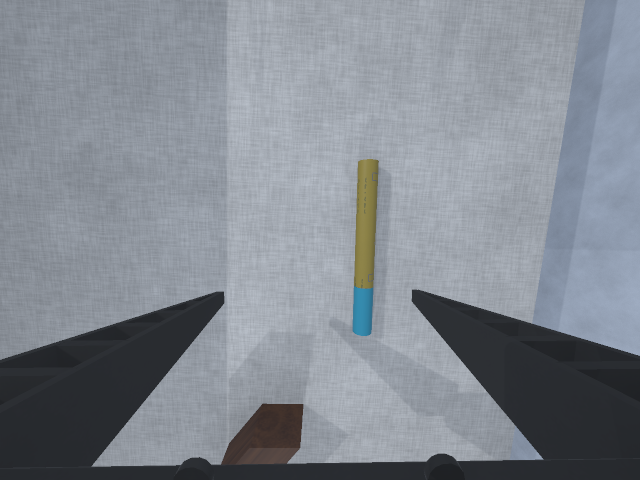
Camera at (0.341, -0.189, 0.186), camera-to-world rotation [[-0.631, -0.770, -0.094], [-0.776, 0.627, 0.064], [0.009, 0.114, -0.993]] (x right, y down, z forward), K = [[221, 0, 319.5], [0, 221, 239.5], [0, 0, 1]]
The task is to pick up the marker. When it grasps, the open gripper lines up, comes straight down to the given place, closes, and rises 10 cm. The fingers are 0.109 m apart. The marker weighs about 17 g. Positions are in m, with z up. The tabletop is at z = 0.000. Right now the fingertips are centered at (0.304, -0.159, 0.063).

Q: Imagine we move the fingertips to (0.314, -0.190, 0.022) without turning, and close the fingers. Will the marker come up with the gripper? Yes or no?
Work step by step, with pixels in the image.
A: Open fingertips: (268, 241) and (413, 240)
Their height above the table: 0.022 m
Way in: clear.
Between the pads: nothing. They close 0.005 m short of it.
Answer: No
